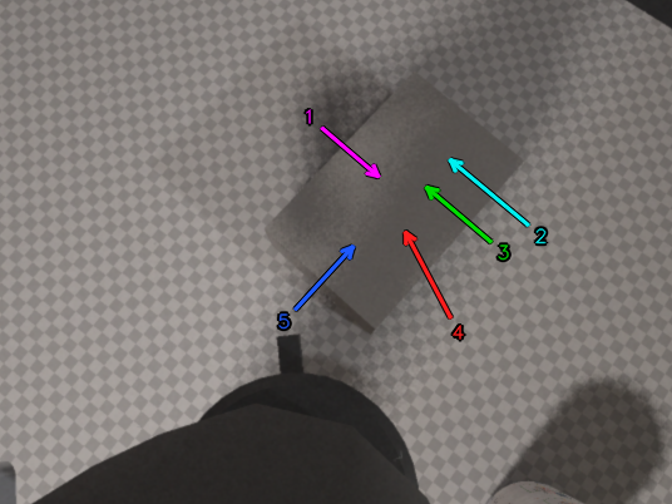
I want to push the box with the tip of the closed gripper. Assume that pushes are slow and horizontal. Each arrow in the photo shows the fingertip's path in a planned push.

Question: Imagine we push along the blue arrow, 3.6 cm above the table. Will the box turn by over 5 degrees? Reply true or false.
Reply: false
